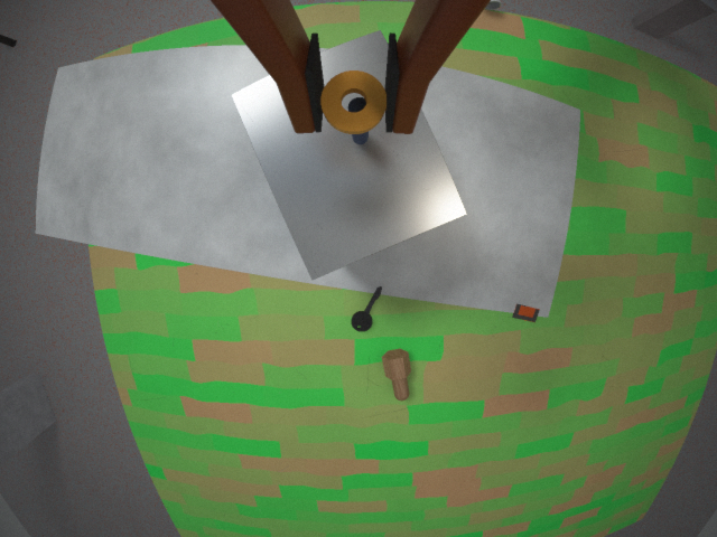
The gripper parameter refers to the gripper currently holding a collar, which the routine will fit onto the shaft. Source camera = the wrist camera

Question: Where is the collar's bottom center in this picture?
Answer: (353, 104)
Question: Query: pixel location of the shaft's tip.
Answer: (359, 107)
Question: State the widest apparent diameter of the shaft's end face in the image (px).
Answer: 19
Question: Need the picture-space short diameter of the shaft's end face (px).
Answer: 18
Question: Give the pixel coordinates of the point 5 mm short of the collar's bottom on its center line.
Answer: (353, 101)
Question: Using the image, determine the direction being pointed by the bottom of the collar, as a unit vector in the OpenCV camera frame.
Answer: [-0.01, -0.21, 0.98]
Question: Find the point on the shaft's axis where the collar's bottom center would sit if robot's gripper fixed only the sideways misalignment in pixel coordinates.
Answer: (359, 104)
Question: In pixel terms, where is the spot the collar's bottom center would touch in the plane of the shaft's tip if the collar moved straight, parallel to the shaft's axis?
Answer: (354, 106)
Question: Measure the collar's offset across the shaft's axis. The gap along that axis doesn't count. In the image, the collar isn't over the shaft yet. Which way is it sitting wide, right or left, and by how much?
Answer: Left, 2.1 mm
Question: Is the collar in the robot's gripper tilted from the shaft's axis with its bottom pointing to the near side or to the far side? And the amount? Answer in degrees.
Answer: 2 deg to the far side
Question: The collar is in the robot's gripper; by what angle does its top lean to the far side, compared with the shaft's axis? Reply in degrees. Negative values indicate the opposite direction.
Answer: -2
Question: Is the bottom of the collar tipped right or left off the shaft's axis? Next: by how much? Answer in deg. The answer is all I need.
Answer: 1 deg left
